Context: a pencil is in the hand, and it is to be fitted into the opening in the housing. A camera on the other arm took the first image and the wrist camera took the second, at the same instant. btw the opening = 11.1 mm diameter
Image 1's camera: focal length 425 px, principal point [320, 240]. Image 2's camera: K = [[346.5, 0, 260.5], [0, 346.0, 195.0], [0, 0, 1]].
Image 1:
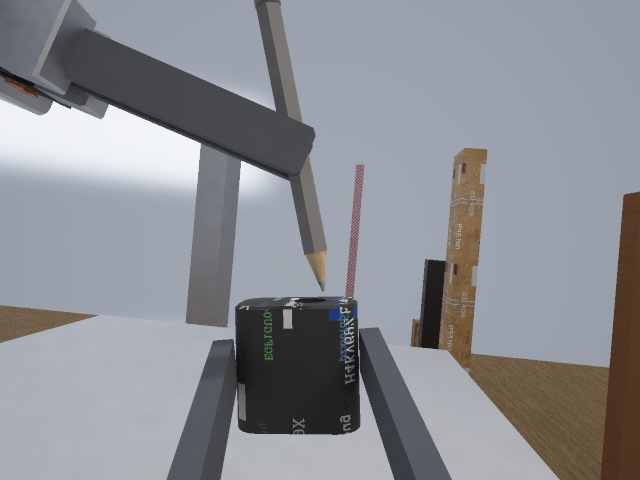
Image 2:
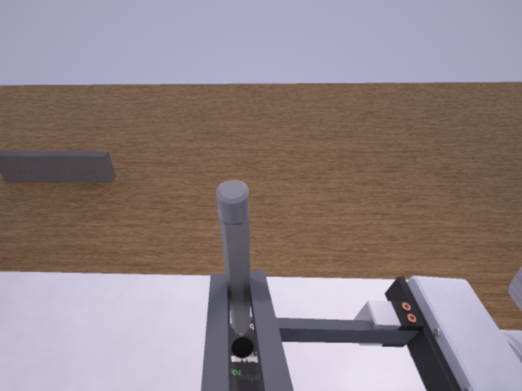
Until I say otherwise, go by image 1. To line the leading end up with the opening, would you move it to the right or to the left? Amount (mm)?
4.6 mm left
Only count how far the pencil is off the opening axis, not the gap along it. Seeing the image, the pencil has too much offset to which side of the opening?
The right
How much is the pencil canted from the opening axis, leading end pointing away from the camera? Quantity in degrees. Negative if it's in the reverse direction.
+1
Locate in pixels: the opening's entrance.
[310, 300]
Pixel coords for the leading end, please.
[323, 291]
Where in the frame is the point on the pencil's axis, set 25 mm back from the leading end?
[309, 219]
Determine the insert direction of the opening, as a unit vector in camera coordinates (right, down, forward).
[0.03, 1.00, 0.00]
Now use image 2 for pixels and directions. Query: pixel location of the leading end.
[241, 335]
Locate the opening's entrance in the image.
[242, 347]
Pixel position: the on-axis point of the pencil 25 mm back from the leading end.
[240, 315]
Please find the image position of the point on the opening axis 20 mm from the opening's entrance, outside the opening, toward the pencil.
[240, 325]
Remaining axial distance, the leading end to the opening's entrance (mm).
3.1 mm
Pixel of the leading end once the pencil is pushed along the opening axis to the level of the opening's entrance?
[242, 338]
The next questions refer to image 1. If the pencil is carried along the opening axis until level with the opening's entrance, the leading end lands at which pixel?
[323, 300]
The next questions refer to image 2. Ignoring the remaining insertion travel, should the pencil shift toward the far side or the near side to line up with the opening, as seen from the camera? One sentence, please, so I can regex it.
It should shift toward the near side.
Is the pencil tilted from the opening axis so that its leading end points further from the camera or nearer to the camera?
further
